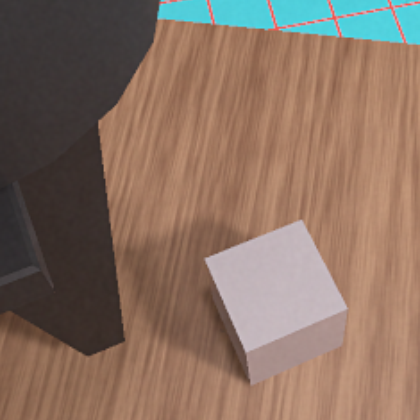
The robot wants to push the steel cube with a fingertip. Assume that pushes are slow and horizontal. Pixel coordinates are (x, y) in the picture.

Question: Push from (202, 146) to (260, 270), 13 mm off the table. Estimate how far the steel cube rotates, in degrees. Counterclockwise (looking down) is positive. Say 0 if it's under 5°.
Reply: 0
